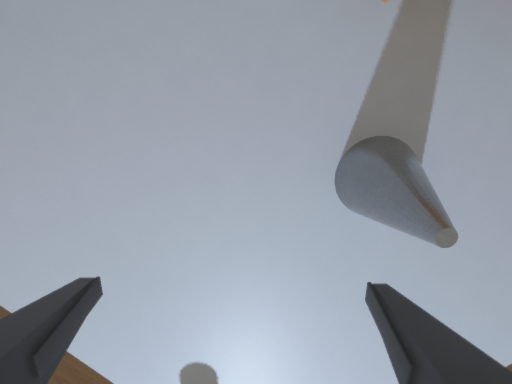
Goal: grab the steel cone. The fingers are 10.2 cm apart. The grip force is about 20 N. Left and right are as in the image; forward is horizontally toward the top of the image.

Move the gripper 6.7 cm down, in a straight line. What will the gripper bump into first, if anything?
Nothing

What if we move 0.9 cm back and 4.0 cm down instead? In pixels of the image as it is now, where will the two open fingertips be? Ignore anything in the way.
(140, 253) and (340, 257)

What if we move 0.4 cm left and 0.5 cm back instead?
(92, 295) and (352, 301)
